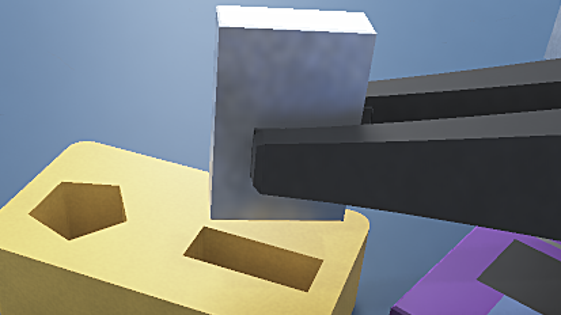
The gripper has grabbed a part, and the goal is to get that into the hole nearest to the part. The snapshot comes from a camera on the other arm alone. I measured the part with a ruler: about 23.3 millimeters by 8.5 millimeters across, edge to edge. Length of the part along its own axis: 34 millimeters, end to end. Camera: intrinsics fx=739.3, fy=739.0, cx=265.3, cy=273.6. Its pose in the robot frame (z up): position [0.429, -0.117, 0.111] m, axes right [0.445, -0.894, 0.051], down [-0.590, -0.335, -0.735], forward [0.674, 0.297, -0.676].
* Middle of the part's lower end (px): (274, 208)
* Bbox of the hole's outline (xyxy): [182, 225, 323, 292]
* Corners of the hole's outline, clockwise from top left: (203, 225), (323, 260), (307, 292), (182, 255)
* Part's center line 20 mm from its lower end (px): (286, 103)
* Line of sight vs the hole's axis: 49 deg
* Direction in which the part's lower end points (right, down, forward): [-0.08, 0.79, 0.61]
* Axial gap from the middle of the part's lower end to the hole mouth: 9.8 mm
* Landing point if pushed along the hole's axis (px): (271, 250)

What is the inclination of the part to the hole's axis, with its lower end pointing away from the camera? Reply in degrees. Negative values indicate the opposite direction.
-5

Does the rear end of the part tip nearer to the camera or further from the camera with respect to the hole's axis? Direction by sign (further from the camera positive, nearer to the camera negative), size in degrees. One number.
+5

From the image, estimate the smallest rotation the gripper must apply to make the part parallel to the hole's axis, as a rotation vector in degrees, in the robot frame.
[0, -5, 0]

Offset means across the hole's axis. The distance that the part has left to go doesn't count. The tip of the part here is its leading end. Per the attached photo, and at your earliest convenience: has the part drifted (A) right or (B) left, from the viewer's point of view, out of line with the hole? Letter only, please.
A

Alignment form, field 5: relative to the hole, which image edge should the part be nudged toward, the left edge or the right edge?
Left edge

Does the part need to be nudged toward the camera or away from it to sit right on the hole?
Toward it

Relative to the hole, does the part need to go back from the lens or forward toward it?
Forward toward the lens, 2.5 mm.

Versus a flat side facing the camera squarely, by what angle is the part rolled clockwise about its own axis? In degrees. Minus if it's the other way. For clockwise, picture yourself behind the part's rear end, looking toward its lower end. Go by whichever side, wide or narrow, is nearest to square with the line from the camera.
-10

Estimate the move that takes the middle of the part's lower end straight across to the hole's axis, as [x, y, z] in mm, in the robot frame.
[-3.6, 2.0, 0.0]

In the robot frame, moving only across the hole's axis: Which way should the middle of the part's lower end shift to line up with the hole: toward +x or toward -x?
-x

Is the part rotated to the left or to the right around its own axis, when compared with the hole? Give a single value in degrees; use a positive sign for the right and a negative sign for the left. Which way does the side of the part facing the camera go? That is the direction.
+26

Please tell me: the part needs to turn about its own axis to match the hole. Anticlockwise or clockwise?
Clockwise
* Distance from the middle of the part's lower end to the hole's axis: 4.1 mm
